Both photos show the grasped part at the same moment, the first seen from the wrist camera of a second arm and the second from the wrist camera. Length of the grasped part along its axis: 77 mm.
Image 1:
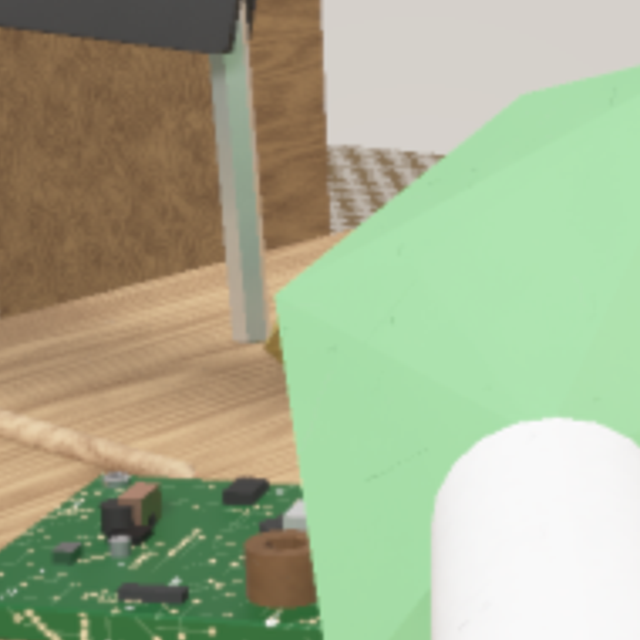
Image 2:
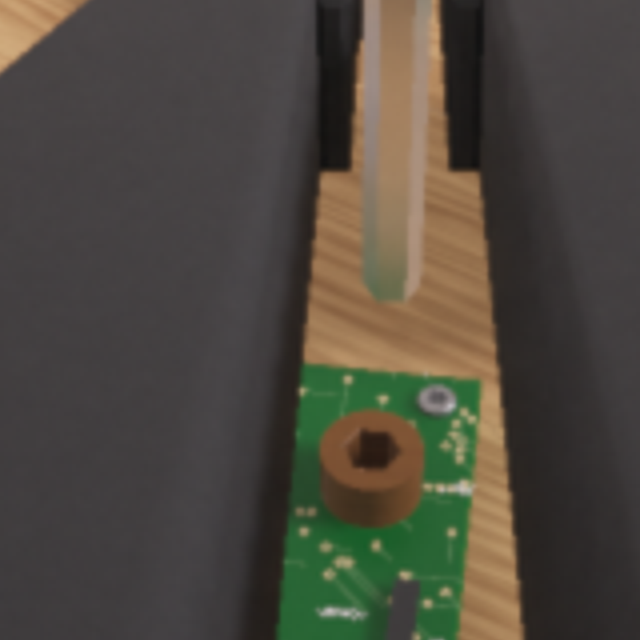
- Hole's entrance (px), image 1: (285, 542)
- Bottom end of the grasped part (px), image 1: (252, 339)
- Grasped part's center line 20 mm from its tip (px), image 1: (241, 201)
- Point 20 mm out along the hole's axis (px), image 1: (278, 411)
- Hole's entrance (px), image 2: (371, 449)
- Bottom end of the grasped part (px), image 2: (391, 285)
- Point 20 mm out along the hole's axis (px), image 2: (373, 336)
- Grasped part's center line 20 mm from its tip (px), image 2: (394, 137)
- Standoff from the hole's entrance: 31.0 mm
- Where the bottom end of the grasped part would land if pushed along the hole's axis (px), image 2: (387, 469)
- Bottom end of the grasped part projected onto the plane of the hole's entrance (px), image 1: (262, 546)
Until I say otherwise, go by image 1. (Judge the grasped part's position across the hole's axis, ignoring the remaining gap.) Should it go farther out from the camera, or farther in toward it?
Farther out from the camera, 1.0 mm.
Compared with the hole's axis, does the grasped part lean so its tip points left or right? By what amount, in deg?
2° right
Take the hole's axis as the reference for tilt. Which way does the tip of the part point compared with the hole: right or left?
Right
